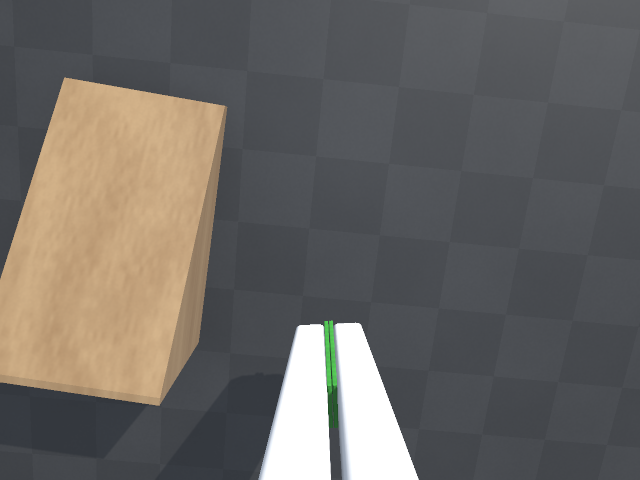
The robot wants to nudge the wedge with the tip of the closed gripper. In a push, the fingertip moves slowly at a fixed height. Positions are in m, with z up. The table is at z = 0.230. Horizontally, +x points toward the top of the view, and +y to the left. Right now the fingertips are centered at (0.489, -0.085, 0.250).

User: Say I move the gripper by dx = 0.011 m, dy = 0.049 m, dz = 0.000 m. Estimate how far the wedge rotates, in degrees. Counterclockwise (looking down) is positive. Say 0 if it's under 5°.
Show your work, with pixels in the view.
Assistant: The push goes from (329, 341) to (140, 301).
In the view, it goes mostly left.
The center of mass is at (118, 261). Projected to the push's height, it's at (102, 270).
The push's line passes below the center of mass.
Pushing left, below the center of mass, turns it clockwise.
Answer: -9
